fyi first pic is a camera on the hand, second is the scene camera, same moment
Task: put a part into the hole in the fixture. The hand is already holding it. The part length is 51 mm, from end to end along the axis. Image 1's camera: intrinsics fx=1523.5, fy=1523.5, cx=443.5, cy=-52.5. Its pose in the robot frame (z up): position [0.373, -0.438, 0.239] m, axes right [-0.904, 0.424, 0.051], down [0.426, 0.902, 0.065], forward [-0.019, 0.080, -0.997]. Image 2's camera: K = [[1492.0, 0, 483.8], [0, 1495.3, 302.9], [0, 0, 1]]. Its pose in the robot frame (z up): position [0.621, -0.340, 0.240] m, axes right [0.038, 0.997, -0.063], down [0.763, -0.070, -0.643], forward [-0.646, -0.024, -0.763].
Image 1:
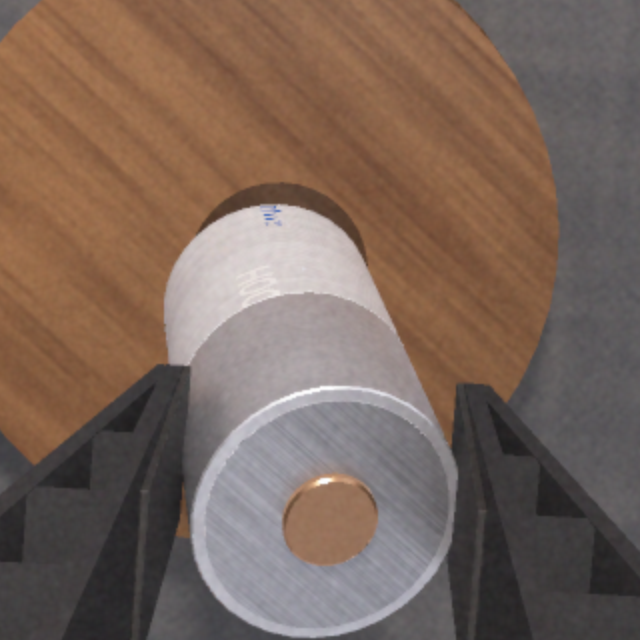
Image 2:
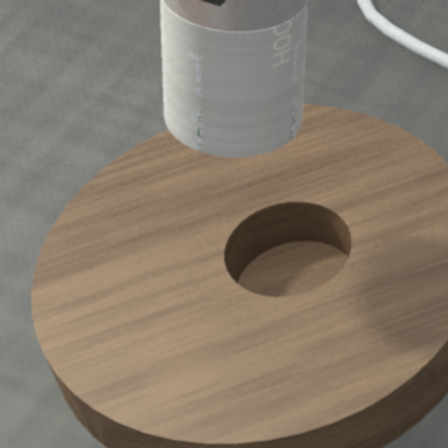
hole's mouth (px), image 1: (278, 270)
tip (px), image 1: (268, 301)
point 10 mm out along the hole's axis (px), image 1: (274, 290)
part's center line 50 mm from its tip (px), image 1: (329, 516)
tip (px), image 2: (233, 116)
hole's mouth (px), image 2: (287, 247)
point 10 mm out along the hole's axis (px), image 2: (279, 214)
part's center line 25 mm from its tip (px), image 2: (234, 3)
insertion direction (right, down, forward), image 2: [0.06, 0.64, 0.76]
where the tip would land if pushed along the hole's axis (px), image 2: (265, 238)
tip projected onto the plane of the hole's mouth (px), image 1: (282, 233)
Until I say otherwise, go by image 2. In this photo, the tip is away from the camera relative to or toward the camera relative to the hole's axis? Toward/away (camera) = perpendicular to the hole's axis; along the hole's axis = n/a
away
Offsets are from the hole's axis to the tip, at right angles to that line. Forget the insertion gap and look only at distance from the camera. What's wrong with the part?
Too far from the camera.
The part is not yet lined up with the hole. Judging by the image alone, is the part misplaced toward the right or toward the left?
Toward the left
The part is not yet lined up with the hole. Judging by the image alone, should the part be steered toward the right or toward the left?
Toward the right
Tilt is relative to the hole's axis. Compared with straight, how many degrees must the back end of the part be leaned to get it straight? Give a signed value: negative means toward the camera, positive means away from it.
-4°
